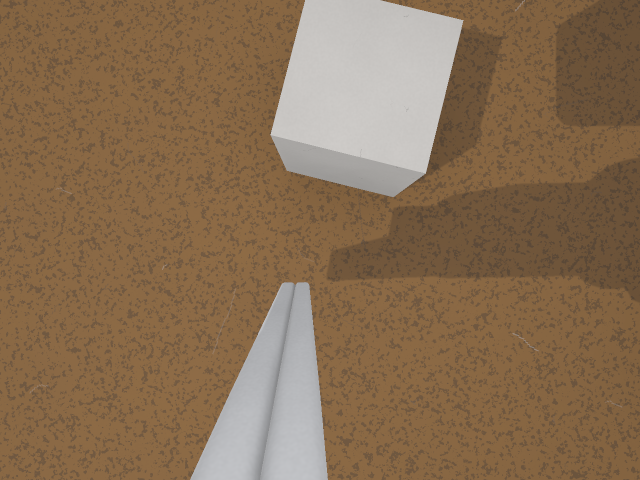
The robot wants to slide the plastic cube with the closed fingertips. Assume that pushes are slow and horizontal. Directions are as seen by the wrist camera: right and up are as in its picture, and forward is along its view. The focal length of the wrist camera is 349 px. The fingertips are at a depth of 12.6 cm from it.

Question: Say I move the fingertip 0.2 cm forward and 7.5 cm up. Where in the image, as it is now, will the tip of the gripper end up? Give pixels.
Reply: (295, 89)

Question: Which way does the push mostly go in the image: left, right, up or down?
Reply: up

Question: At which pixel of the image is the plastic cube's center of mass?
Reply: (358, 109)

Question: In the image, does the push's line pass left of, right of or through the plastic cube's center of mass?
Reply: Left of it

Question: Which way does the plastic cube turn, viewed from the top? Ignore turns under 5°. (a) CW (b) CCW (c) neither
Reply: a

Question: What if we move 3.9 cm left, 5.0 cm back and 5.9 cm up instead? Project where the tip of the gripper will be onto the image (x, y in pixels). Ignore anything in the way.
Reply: (98, 60)
